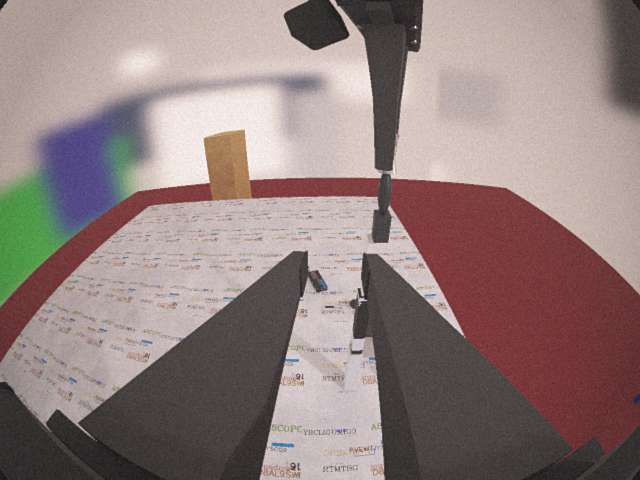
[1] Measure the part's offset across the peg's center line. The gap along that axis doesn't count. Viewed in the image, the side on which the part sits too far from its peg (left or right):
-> Right
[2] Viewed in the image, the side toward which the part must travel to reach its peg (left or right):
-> Left
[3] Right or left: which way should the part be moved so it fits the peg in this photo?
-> left
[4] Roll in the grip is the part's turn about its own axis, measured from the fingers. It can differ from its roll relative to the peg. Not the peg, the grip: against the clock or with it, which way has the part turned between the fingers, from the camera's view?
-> against
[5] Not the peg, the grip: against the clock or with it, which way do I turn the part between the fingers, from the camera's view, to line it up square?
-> with
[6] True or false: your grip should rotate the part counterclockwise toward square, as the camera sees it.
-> False
